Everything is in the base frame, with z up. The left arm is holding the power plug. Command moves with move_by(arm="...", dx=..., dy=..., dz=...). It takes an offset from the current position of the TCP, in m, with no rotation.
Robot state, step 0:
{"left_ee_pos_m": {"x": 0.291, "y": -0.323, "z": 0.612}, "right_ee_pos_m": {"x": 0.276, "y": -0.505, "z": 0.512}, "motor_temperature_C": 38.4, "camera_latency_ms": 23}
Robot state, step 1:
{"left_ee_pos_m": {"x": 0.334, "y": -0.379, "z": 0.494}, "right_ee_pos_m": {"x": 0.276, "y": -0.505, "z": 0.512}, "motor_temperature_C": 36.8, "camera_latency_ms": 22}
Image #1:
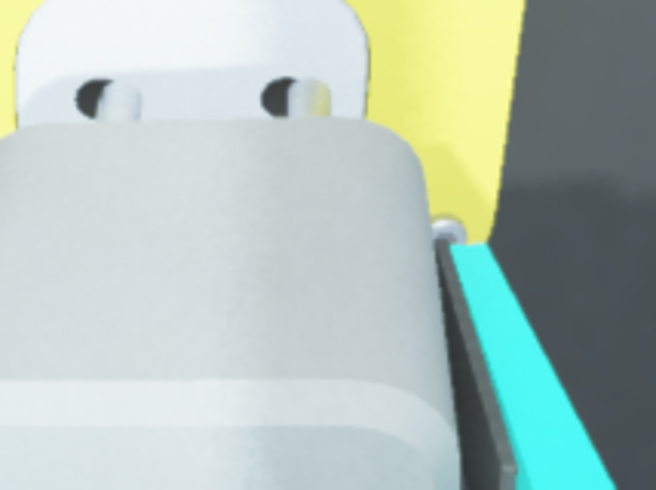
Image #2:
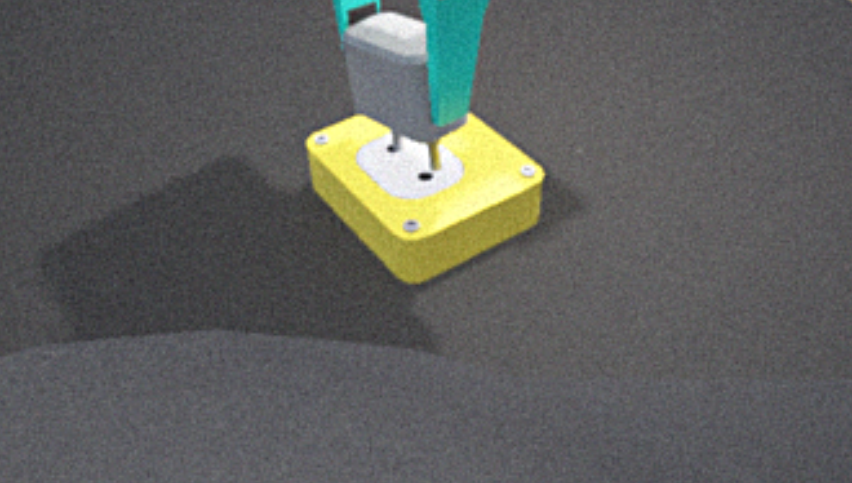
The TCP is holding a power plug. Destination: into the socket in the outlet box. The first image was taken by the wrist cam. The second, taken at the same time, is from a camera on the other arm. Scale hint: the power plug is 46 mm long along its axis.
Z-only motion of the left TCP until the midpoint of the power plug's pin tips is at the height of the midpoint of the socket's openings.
move_by(arm="left", dx=0.000, dy=0.000, dz=-0.002)

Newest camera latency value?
22 ms

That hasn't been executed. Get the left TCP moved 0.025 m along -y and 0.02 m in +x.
move_by(arm="left", dx=0.020, dy=-0.025, dz=0.000)
